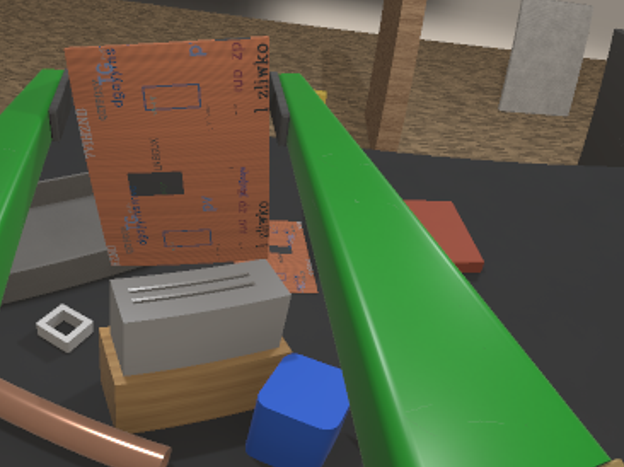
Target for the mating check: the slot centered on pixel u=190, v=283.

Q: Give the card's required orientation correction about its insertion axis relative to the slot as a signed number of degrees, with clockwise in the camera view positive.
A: -17°
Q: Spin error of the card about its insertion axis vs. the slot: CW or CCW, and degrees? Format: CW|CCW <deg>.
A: CW 17
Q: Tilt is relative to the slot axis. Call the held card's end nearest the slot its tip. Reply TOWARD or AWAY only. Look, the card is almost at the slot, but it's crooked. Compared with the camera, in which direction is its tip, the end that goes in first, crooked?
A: AWAY
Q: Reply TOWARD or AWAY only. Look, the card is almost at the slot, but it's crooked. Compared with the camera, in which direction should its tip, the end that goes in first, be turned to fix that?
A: TOWARD
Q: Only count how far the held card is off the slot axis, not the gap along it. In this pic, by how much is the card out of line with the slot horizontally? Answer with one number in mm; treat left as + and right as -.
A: +1.2 mm
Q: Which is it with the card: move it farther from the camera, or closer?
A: Move it farther from the camera, 41.2 mm.
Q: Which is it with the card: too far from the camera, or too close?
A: Too close to the camera, 41.2 mm.
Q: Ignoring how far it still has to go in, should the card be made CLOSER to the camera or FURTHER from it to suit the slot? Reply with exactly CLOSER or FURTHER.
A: FURTHER
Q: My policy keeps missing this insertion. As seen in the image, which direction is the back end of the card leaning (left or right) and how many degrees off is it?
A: Left, 8 degrees
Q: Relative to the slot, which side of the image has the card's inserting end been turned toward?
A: Right
